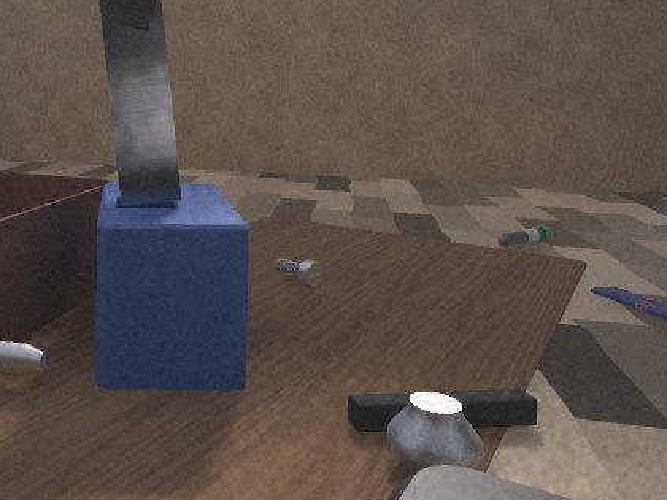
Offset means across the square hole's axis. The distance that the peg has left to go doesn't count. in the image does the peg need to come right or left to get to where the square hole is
left
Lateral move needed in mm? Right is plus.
-2 mm
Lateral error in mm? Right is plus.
2 mm
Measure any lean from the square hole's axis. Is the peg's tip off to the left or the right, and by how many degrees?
The right, 7°
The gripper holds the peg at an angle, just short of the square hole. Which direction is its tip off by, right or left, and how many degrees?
Right, 7 degrees
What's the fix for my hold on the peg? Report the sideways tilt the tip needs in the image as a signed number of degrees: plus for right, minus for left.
-7°
